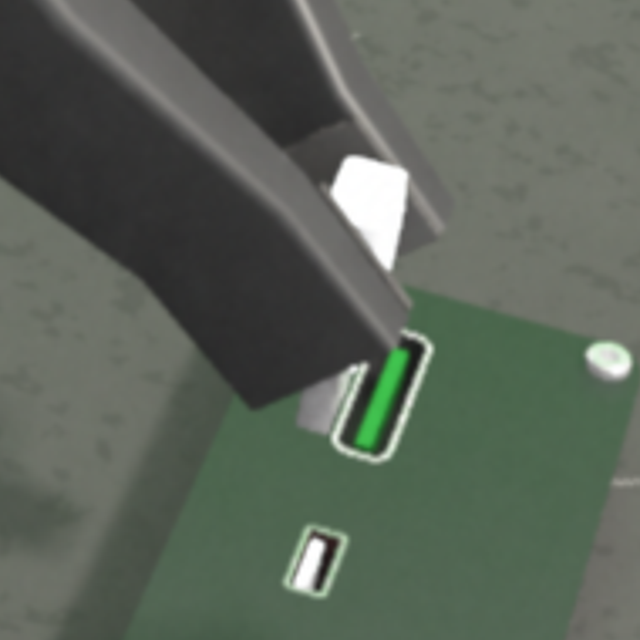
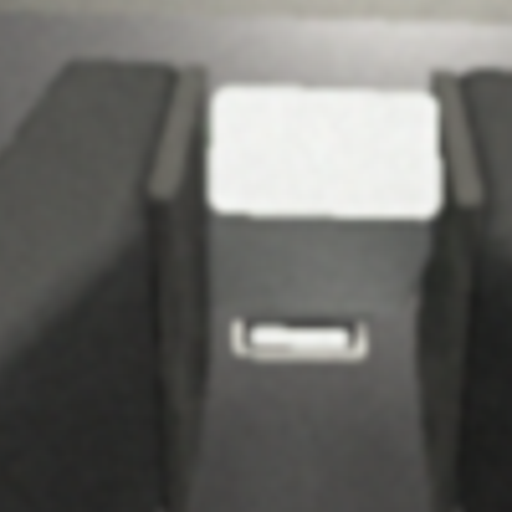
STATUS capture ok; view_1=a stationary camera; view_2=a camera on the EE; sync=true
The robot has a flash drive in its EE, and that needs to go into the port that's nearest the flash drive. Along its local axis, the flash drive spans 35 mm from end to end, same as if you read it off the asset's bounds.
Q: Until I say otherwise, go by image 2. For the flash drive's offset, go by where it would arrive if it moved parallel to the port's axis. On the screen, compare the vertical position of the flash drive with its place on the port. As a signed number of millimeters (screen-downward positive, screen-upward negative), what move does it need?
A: -4 mm

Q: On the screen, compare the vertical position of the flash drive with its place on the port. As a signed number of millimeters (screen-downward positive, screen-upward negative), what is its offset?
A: +4 mm

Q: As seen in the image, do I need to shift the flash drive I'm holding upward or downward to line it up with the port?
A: upward
